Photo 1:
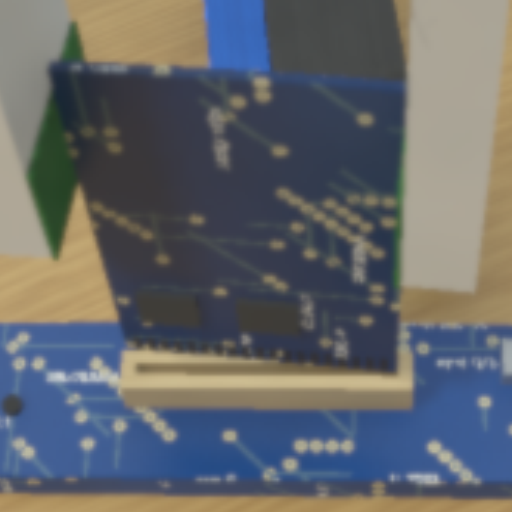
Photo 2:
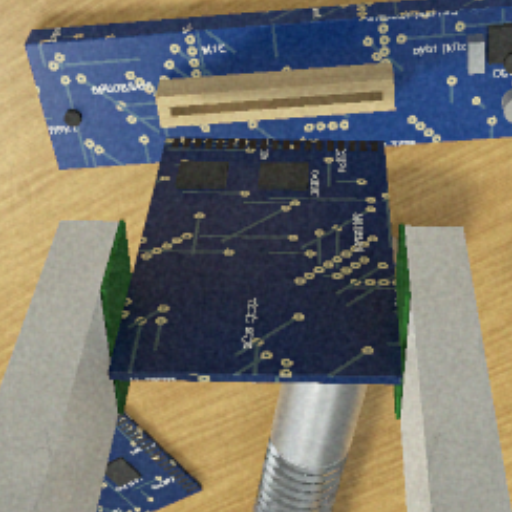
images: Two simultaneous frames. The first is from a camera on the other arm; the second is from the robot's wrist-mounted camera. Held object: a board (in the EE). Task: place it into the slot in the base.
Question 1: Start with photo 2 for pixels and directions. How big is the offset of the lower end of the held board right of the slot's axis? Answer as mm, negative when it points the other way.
0.4

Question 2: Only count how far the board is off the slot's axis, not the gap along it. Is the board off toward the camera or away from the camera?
away from the camera

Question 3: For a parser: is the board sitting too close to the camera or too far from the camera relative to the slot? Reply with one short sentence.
It is too far from the camera.

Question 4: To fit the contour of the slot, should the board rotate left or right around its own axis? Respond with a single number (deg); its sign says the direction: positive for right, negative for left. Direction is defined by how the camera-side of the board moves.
-5.6

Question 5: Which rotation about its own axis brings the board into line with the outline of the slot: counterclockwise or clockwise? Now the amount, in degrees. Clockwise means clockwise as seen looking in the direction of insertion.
Counterclockwise, 5.6 degrees

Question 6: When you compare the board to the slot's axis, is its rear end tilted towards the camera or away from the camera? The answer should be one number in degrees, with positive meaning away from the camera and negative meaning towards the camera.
0.0

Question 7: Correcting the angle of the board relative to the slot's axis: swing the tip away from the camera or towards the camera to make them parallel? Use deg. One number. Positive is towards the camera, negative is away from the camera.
0.0
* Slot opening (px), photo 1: (266, 369)
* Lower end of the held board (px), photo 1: (261, 356)
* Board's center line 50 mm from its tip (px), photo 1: (234, 146)
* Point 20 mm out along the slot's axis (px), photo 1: (258, 301)
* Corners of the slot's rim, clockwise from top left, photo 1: (135, 362), (398, 364), (398, 376), (134, 374)
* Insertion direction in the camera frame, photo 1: [-0.01, 0.41, 0.91]
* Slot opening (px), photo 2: (275, 103)
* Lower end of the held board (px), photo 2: (275, 142)
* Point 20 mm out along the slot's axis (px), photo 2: (272, 159)
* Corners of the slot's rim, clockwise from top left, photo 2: (168, 106), (382, 90), (383, 100), (170, 116)
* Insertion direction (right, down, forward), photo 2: [-0.01, -0.62, 0.79]
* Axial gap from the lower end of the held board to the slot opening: 9.3 mm
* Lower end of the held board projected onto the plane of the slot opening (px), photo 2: (277, 117)
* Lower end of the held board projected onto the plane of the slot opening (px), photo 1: (265, 386)

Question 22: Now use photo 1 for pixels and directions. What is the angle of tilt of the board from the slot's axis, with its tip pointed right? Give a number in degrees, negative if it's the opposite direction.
0.5

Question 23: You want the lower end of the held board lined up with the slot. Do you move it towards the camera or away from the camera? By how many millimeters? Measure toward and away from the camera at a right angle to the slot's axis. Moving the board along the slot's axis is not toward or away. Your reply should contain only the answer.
Away, 2.9 mm
